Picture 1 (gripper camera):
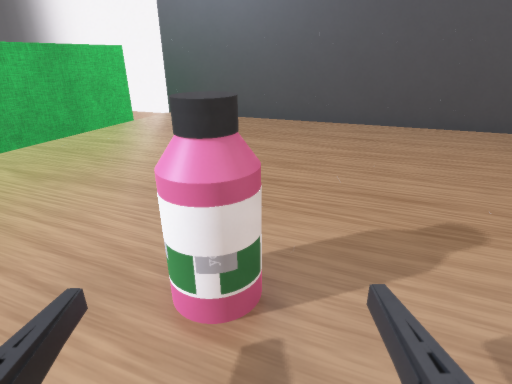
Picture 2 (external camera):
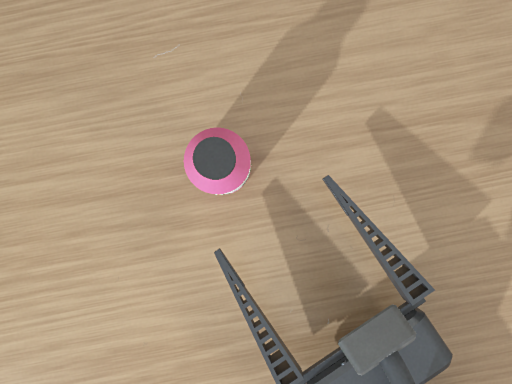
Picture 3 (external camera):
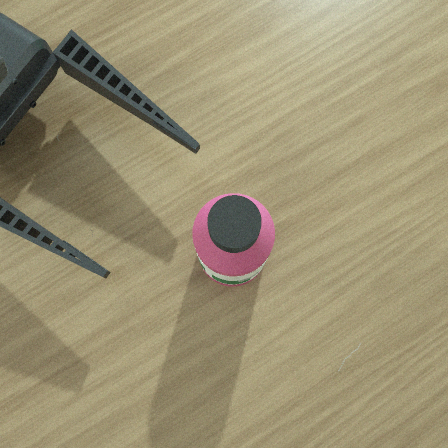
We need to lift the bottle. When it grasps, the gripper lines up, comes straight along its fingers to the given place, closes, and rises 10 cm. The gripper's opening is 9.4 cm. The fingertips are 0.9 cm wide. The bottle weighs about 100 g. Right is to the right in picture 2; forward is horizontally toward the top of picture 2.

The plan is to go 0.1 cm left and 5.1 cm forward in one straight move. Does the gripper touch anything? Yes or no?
Yes
